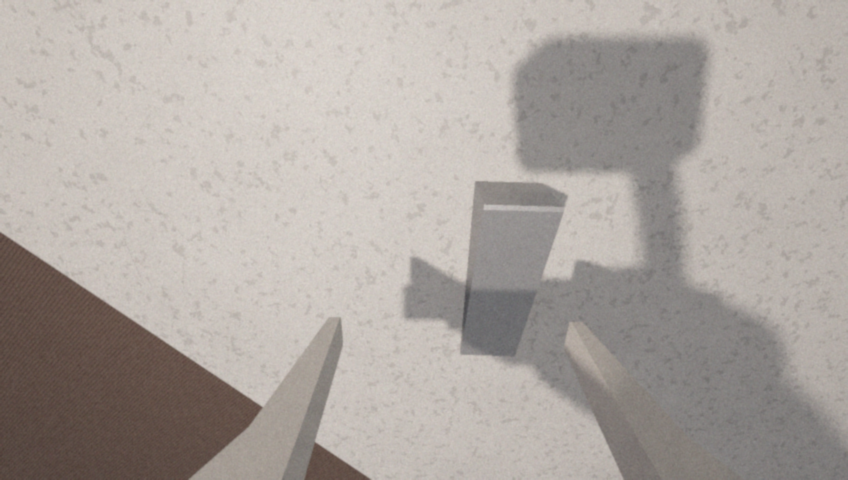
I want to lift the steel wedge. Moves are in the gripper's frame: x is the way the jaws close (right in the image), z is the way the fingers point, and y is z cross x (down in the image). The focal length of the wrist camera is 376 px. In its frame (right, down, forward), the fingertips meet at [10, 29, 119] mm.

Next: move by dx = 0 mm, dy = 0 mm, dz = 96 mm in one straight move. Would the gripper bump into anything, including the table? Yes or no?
Yes

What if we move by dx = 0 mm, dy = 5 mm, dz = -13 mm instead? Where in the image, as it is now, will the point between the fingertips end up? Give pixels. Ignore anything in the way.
[456, 376]

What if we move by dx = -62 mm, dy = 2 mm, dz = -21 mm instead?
[225, 384]

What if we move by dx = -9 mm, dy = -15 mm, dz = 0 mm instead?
[427, 292]
